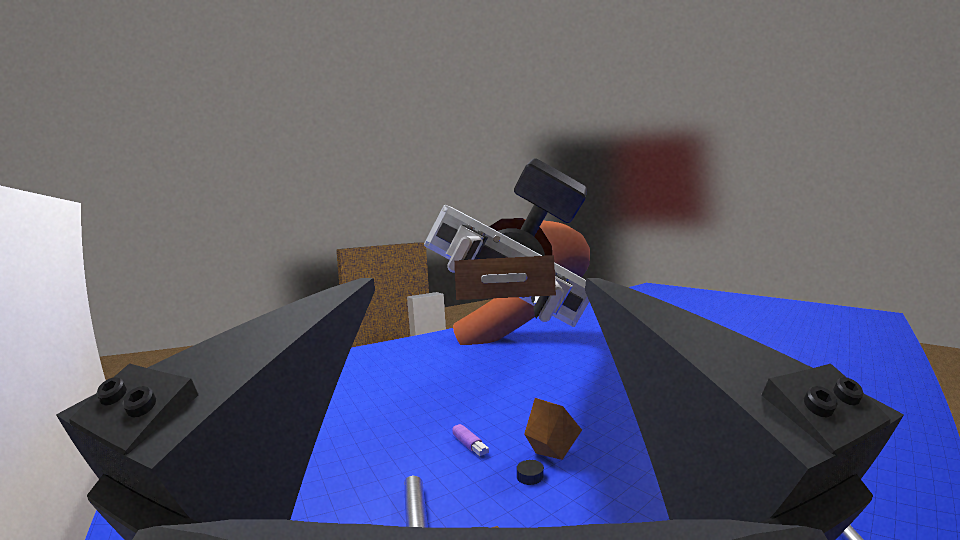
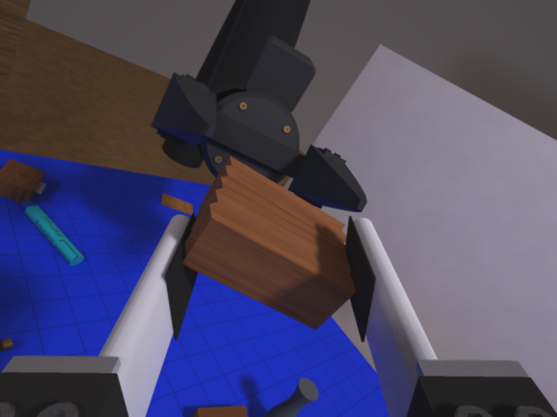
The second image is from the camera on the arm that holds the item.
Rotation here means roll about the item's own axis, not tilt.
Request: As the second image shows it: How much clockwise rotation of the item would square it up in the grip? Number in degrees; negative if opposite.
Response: -32
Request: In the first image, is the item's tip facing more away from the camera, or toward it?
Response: toward
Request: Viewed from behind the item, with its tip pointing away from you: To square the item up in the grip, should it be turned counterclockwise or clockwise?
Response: counterclockwise
